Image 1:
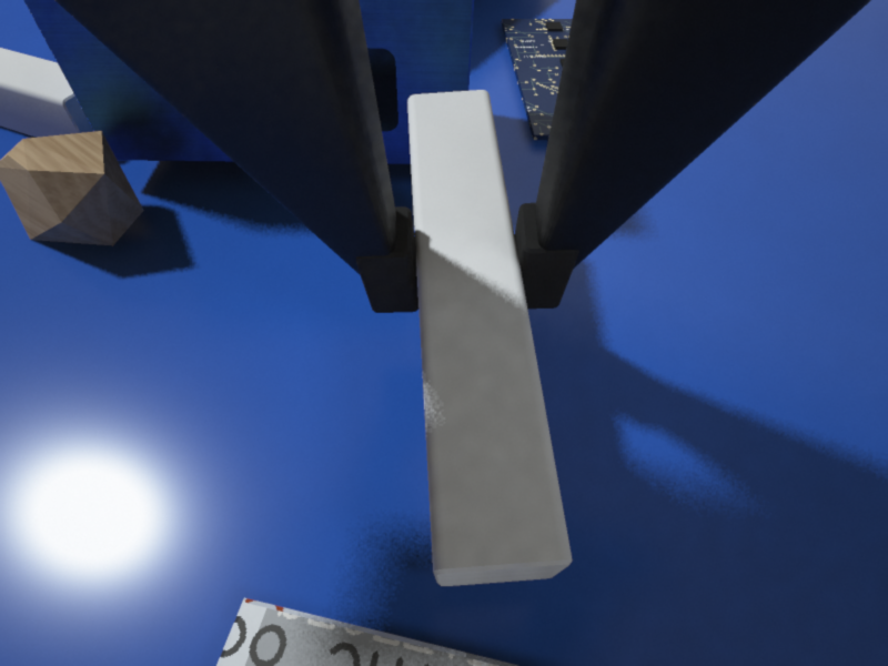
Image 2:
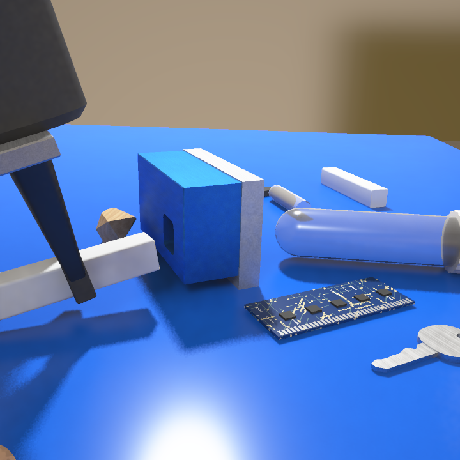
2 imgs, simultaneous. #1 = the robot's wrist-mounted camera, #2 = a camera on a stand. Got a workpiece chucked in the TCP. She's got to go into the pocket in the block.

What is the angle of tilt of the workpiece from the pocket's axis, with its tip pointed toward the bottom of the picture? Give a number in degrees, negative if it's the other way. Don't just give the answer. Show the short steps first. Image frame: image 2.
Tip at (152, 250)
50 mm back along its center line: (39, 284)
If it were straight, that would be at (35, 266)
The difference has a component of 18.5 px toward the bottom of the picture
At about 2.39 px/mm, that's 18.5 / 2.39 = 7.7 mm
Its tail end leans asin(7.7 / 50) = 9° that way, so its tip points toward the top of the picture
=> -9
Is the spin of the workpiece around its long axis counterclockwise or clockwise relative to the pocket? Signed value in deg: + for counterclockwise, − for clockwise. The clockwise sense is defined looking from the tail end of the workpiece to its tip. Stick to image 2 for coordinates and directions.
3
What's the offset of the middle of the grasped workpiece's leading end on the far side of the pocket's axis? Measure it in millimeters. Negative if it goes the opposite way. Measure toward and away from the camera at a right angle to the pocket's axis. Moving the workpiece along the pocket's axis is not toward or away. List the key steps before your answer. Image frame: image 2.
Image 2: tip at (152, 250), pocket at (168, 234)
Image 1: tip at (449, 126), pocket at (355, 91)
Let g be the gap along the axis, d the offset away from image 2's camera, and s the offset downward in image 2
s ≈ 6.7 mm
In image 2 it looks 8.3 mm out along the axis: 0.96 g + 0.27 d = 8.3
In image 1 it looks 18.5 mm across the axis (right is positive): -0.78 d + 0.63 s = 18.5
Solving: g = 13.8 mm, d = -18.3 mm
=> -18.3
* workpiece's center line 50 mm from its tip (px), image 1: (474, 353)
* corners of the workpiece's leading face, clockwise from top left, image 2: (144, 232), (154, 240), (160, 269), (149, 259)
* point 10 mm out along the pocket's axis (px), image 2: (148, 236)
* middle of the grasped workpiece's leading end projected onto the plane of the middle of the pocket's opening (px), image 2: (180, 246)
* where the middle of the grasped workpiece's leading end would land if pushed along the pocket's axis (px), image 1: (448, 90)
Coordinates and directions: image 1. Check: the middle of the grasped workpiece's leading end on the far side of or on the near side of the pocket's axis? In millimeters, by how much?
near side, 3.1 mm
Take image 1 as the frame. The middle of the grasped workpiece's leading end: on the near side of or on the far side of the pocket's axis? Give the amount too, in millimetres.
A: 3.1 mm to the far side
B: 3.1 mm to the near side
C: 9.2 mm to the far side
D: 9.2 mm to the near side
B
